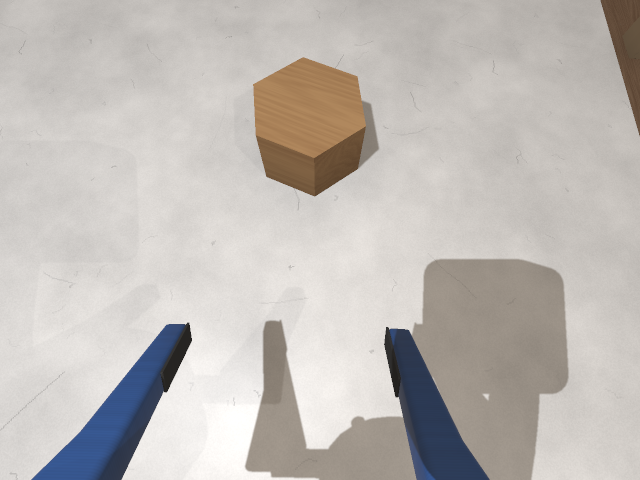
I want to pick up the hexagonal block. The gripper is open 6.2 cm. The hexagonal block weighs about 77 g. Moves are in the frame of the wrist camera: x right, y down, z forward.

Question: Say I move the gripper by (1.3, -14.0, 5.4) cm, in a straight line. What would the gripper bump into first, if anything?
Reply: Nothing

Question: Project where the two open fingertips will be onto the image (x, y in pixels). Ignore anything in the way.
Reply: (258, 0) and (392, 2)
